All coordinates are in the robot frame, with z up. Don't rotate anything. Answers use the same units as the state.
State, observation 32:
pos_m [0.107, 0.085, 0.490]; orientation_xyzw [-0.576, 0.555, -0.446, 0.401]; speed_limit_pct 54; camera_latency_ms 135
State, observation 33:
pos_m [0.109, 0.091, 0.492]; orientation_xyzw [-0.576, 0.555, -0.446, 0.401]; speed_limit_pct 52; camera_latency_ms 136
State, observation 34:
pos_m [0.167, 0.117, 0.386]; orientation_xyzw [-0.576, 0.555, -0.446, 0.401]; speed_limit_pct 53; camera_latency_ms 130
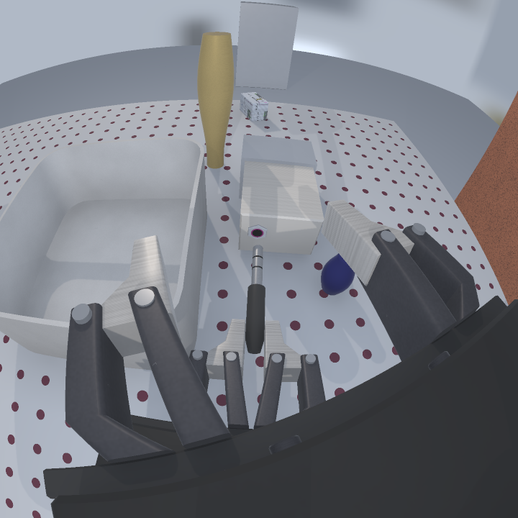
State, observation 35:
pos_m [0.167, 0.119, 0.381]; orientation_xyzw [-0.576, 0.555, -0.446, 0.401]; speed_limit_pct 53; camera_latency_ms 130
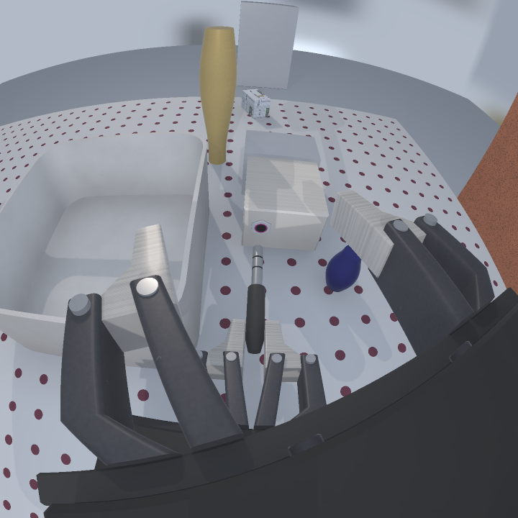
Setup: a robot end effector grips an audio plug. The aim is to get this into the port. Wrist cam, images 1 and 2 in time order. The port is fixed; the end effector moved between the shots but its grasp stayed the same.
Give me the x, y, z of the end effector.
[0.167, 0.119, 0.381]

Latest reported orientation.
[-0.576, 0.555, -0.446, 0.401]

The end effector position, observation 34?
[0.167, 0.117, 0.386]
